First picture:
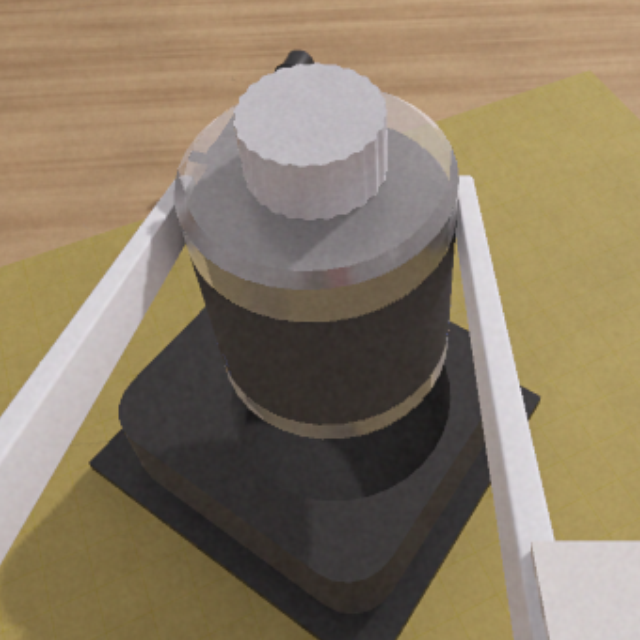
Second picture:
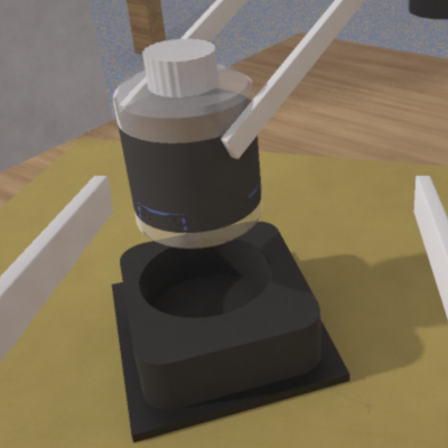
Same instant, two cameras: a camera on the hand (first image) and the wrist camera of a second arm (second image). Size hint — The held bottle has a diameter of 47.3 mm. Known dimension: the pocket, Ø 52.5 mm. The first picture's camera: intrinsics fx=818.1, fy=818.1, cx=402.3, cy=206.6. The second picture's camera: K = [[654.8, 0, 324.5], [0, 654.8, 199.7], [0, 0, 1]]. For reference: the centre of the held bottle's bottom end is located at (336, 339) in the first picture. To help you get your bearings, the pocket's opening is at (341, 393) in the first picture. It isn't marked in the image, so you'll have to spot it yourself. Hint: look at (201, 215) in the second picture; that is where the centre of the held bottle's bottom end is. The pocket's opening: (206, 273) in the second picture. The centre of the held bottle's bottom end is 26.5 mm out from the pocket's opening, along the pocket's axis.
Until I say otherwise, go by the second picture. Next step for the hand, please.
It's lined up and straight, so guide it straight in.
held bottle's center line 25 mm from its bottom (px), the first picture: (328, 268)
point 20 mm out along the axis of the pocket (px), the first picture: (335, 348)
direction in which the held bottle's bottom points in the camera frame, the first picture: [0.00, 0.66, 0.75]
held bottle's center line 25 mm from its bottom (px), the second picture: (193, 157)
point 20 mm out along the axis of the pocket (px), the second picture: (200, 232)
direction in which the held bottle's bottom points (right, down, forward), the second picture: [0.01, 0.85, 0.52]
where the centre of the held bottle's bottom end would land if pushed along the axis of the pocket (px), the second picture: (208, 271)
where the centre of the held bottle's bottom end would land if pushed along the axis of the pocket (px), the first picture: (343, 400)
